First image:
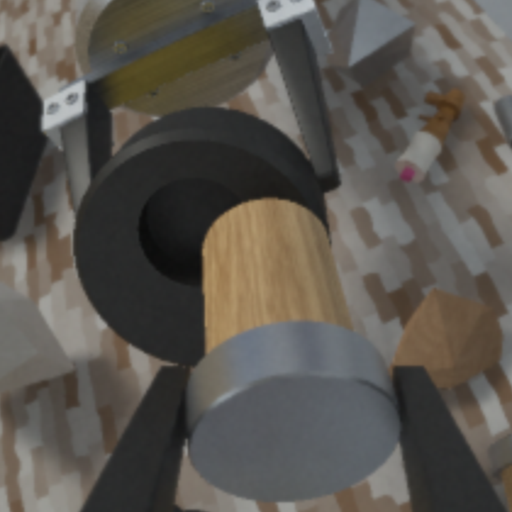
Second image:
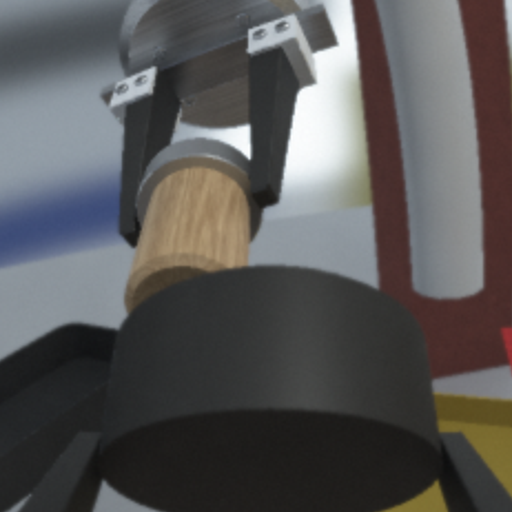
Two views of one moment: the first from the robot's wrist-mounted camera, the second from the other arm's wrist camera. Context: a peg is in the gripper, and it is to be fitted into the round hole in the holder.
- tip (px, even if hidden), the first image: (265, 247)
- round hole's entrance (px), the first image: (195, 233)
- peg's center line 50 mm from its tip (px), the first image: (293, 423)
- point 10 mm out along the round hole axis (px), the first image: (189, 250)
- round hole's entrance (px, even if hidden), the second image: (257, 339)
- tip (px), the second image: (184, 310)
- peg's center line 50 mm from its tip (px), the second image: (200, 200)
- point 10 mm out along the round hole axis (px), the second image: (258, 299)
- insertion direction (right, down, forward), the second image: [0.00, 0.84, -0.54]
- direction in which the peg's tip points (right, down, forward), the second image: [0.02, 0.67, -0.74]
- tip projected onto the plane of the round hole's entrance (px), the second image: (180, 353)
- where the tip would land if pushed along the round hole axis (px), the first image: (267, 228)

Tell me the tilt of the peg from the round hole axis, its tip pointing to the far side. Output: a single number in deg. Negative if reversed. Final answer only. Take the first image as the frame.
-12

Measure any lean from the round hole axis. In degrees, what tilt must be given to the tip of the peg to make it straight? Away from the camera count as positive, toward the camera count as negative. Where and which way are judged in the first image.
+12°

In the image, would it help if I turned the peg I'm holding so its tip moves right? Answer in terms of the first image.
Yes

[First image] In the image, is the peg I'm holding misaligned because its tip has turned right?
No

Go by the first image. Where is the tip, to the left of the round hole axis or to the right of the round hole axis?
right

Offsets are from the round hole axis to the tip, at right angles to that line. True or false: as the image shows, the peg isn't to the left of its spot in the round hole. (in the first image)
True

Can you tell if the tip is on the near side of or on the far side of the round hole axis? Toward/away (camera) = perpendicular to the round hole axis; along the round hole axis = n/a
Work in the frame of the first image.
near side

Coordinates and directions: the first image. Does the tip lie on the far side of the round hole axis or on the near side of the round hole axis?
near side

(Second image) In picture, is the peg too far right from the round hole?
No

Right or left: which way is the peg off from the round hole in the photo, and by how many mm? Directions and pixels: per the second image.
Left, 15.9 mm
